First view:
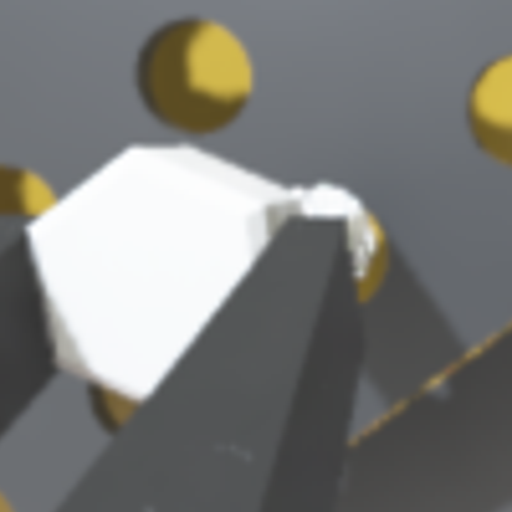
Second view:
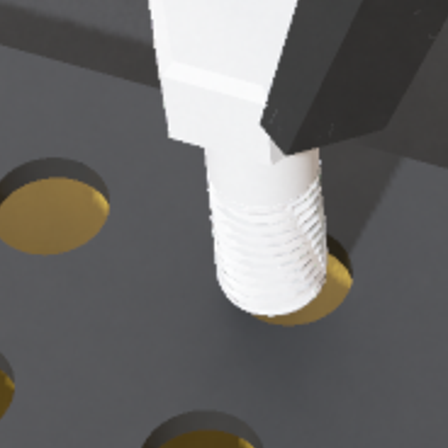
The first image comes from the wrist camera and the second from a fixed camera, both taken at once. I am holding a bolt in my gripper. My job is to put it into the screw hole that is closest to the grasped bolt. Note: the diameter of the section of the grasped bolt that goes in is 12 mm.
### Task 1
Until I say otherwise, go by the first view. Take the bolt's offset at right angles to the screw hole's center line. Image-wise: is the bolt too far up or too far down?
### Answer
Too far up
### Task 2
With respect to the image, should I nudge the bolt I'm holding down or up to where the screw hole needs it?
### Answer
down
